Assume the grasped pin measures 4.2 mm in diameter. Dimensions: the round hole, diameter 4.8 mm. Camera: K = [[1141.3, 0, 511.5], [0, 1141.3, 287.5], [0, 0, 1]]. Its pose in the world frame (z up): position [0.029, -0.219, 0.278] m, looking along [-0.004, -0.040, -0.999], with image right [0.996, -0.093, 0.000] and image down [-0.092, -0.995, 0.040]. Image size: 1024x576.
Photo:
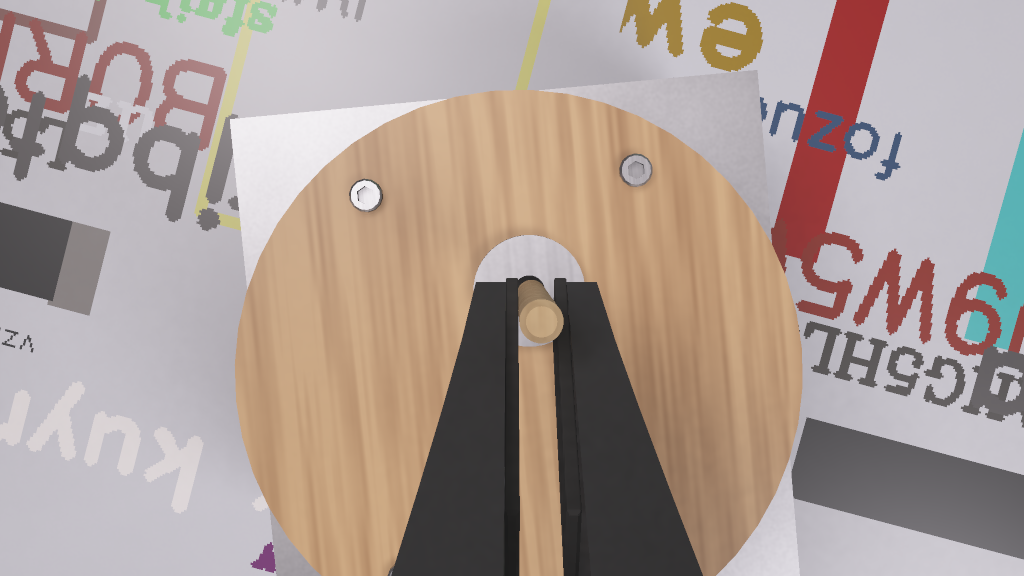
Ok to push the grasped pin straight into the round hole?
Yes. It's lined up and straight, so push it straight in.
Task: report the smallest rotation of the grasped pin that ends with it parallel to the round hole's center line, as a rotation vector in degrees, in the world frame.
[0, 0, 0]
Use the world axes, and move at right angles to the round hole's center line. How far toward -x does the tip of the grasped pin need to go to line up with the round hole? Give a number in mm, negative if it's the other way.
0
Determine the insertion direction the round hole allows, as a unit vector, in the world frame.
[0.00, 0.00, -1.00]
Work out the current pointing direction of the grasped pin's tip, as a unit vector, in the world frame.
[0.00, 0.00, -1.00]
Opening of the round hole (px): (529, 291)
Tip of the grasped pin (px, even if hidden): (531, 294)
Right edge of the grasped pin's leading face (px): (541, 294)
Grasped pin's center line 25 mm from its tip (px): (534, 303)
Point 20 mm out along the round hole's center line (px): (531, 297)
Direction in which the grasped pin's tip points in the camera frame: [0.00, -0.04, 1.00]
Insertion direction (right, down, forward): [0.00, -0.04, 1.00]
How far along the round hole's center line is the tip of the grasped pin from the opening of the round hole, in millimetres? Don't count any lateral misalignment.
Unclear from nearly end-on: probably 1 to 20 mm. A side view would help.
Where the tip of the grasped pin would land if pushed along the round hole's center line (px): (530, 291)
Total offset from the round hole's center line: 0 mm
